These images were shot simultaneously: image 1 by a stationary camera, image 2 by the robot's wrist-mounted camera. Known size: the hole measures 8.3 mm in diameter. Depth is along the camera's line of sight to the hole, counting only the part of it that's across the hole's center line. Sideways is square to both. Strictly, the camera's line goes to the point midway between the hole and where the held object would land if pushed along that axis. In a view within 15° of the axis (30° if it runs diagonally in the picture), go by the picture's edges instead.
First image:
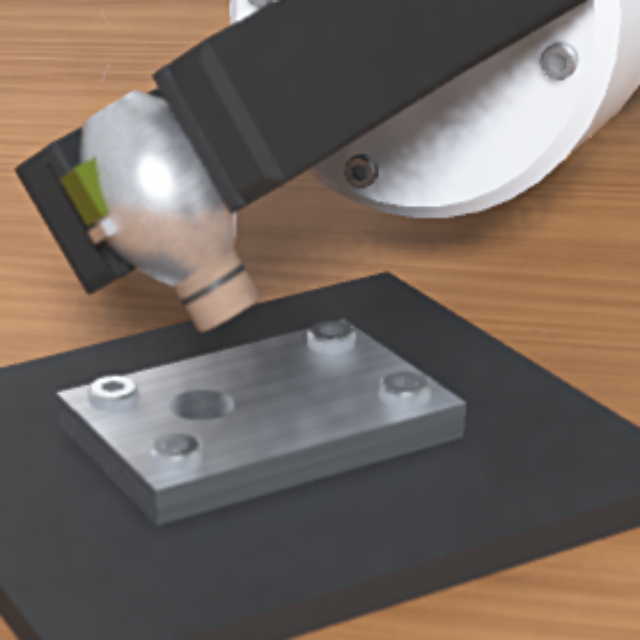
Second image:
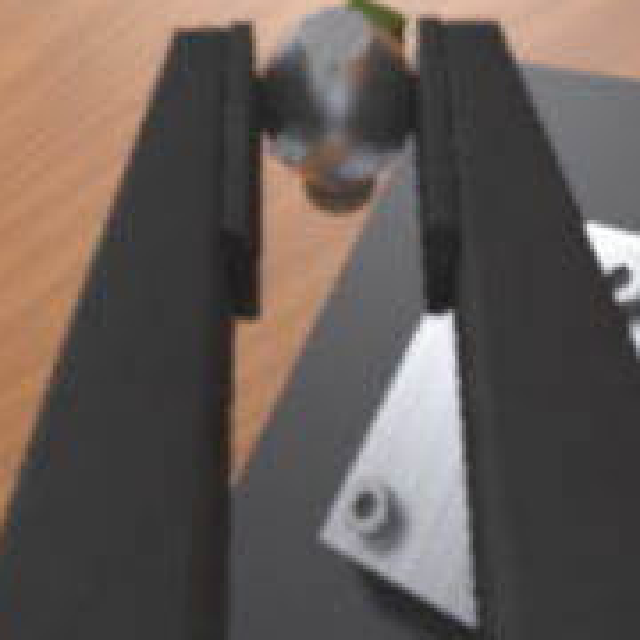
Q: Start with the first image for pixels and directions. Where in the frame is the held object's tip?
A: (230, 314)
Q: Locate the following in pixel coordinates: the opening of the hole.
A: (201, 404)
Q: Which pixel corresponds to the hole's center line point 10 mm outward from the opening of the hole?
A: (200, 333)
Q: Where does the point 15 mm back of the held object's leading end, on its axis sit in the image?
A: (163, 198)
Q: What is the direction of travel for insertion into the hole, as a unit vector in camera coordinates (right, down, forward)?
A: [0.06, 0.84, 0.54]
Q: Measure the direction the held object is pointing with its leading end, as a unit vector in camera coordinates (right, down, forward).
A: [0.51, 0.85, 0.15]
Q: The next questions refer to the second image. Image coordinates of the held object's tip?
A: (339, 185)
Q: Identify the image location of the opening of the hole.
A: (539, 345)
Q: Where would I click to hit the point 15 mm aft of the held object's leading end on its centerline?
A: (337, 105)
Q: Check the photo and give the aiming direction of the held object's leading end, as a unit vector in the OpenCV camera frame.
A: [0.07, 0.60, 0.79]
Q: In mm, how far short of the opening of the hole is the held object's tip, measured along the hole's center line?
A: 20.8 mm
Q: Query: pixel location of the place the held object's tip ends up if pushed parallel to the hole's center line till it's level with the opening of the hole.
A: (441, 265)
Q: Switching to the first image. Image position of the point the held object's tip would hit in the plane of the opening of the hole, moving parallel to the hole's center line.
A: (231, 474)
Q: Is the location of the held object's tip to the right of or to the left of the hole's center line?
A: Right
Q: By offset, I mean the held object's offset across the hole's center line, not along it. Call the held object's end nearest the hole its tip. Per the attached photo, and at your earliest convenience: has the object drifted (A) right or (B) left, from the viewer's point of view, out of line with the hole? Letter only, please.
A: A
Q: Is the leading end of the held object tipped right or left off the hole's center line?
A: Right
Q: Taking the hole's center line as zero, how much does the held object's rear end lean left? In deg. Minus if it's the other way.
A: 29.2
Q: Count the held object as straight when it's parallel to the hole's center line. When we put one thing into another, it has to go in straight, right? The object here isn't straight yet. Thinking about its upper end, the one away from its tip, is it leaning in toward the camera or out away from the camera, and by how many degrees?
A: Out away from the camera, 19.9 degrees.
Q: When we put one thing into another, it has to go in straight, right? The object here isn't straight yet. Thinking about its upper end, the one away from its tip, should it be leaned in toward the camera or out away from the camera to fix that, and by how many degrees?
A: In toward the camera, 19.9 degrees.
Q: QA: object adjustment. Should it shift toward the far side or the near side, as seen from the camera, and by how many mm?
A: Far side, 17.8 mm
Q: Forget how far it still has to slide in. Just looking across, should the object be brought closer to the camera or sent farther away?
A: farther away
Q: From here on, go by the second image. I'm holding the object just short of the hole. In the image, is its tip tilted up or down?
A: Down
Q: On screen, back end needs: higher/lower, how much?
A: Lower, 24.5°
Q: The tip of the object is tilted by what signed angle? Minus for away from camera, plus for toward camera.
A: -25.6°
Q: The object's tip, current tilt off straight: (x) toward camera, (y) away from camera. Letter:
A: y
